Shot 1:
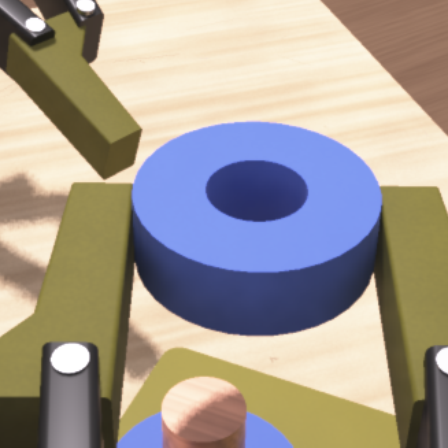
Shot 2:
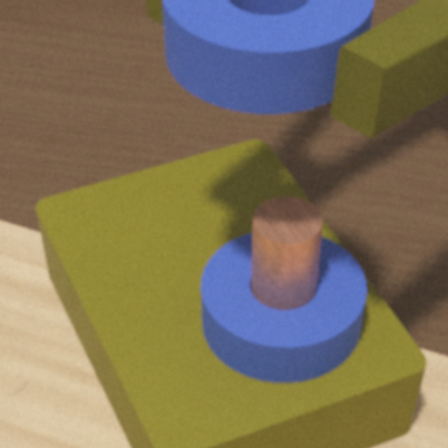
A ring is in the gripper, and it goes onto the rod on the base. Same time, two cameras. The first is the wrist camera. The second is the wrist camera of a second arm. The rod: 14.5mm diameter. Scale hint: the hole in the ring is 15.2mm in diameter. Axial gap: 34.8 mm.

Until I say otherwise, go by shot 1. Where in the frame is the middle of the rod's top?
[204, 408]
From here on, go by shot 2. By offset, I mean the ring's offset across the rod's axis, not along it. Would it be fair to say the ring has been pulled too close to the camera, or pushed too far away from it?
pushed
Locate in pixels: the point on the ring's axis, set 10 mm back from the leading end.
[267, 2]
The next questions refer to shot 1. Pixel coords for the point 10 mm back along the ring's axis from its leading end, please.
[256, 200]
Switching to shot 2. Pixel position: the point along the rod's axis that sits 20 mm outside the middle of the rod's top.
[292, 139]
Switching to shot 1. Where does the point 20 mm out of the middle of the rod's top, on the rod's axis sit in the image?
[204, 322]
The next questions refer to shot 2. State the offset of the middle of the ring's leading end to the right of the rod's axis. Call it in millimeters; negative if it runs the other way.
-6
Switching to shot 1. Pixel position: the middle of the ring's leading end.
[254, 252]
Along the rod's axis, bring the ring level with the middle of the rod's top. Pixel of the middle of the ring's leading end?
[248, 410]
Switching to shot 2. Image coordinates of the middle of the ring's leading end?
[266, 53]
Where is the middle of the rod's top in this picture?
[287, 219]
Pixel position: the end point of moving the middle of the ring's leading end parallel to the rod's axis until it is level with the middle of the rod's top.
[261, 202]
